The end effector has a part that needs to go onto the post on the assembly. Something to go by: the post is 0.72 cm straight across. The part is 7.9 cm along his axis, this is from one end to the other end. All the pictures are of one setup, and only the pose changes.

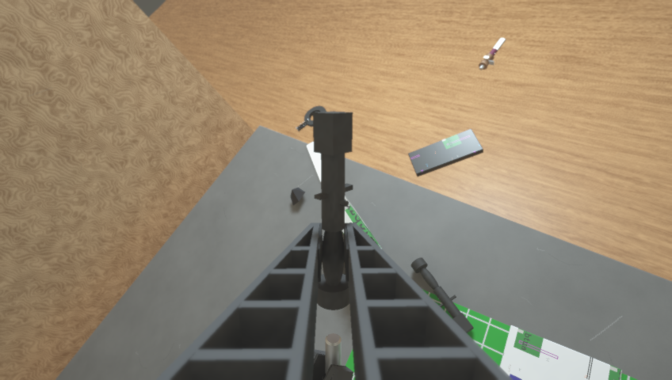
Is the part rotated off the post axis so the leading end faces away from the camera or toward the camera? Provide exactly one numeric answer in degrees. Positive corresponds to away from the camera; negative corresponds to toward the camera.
-2.2
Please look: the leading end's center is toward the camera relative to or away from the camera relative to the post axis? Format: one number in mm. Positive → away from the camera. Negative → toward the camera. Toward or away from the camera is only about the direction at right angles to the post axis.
3.9
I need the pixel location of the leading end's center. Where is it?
(333, 299)

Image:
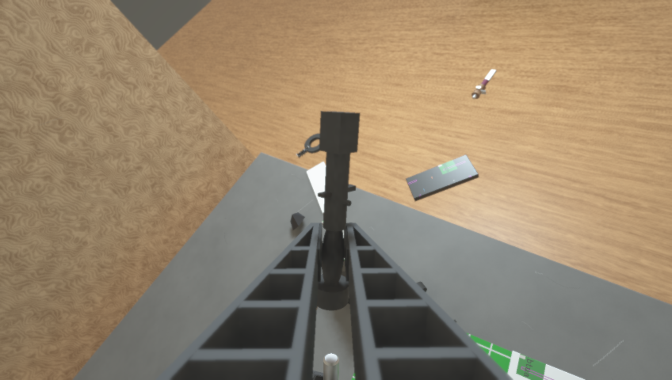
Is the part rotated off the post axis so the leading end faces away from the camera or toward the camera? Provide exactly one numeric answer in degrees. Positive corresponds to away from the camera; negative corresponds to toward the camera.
1.1
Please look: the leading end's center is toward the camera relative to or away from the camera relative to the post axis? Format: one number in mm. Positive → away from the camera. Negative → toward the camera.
2.5
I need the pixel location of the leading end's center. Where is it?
(330, 300)
